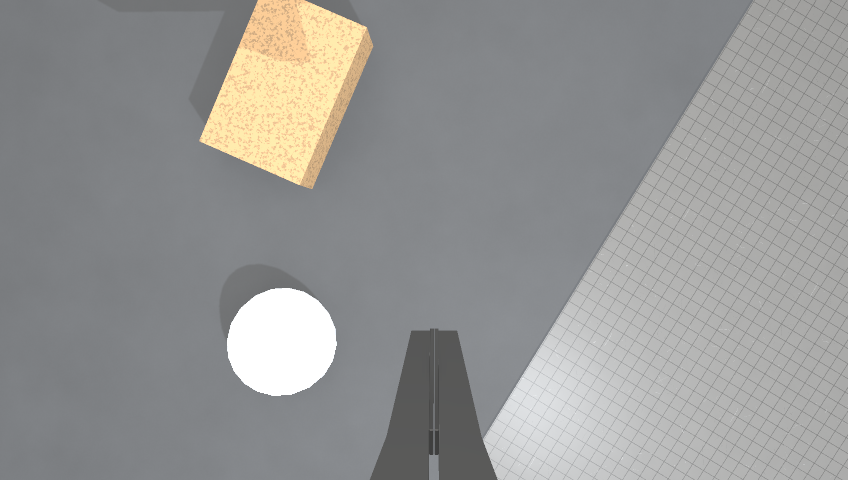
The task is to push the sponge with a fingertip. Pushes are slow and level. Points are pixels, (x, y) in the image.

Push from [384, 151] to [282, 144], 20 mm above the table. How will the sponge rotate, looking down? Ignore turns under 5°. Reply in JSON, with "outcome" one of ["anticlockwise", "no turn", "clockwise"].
{"outcome": "clockwise"}
